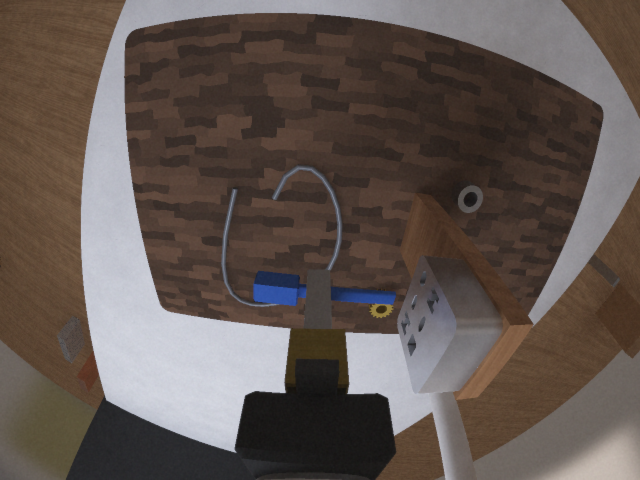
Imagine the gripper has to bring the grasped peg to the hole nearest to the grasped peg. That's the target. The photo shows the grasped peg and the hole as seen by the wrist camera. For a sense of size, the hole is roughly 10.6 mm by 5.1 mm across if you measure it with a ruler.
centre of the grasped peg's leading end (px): (393, 298)
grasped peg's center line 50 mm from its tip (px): (318, 292)
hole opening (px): (414, 302)
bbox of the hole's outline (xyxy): [411, 295, 416, 309]
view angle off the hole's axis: 68°
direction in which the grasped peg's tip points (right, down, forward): [0.99, 0.10, 0.04]
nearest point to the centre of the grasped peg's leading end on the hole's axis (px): (393, 301)
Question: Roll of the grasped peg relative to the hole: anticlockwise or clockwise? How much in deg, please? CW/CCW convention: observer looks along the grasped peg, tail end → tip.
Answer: Hard to tell from this view: probably between 13° clockwise and 18° anticlockwise. A closer look or another angle would help.
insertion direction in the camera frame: [0.99, 0.11, 0.03]
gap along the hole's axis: 15 mm
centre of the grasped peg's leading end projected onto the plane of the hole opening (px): (413, 299)
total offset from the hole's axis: 2 mm
